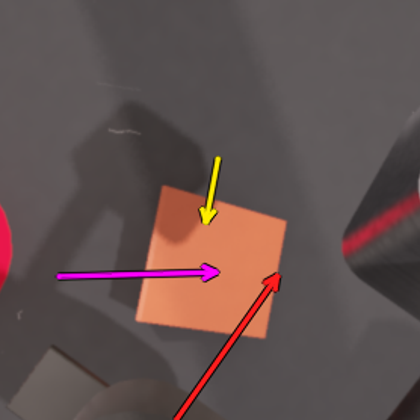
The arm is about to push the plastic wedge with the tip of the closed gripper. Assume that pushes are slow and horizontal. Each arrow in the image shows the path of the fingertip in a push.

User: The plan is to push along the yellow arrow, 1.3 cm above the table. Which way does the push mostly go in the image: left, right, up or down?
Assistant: down

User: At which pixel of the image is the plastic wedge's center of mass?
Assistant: [197, 263]

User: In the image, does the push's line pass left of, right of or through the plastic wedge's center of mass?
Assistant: Through it

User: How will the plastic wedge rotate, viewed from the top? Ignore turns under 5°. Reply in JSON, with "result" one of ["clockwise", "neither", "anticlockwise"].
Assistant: {"result": "neither"}
